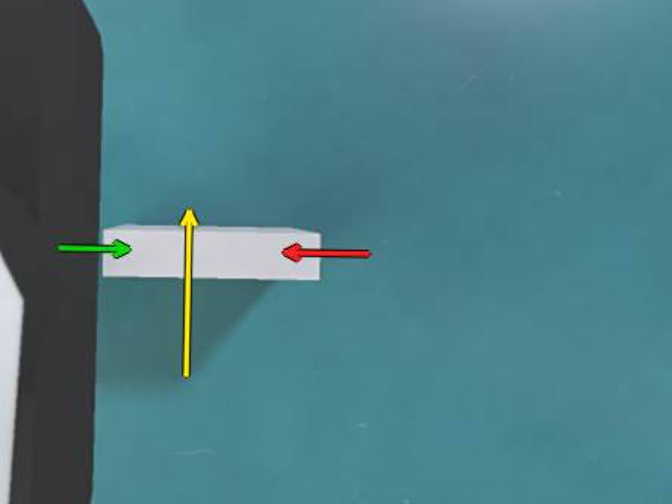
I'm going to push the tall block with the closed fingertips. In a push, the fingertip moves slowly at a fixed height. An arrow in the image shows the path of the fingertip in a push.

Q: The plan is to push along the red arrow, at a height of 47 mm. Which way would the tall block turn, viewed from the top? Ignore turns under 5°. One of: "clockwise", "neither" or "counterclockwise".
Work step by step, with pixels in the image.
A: The push goes from (367, 254) to (285, 252).
In the image, it goes mostly left.
The center of mass is at (209, 248).
The push's line passes through the center of mass.
Pushing left, through the center of mass, slides it with almost no turn.
Answer: neither
